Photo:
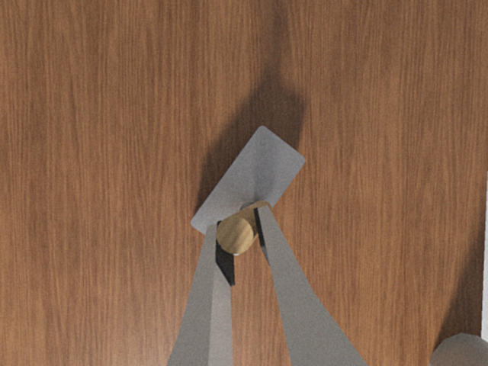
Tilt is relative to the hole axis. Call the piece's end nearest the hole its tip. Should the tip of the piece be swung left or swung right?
It should be swung left.
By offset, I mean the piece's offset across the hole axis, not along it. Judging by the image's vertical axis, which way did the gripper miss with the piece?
Up
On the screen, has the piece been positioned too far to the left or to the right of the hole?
It has been positioned too far to the right.
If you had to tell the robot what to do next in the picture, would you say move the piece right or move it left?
I'd say move it left.
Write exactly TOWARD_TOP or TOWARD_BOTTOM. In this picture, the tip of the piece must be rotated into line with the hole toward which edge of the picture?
TOWARD_TOP
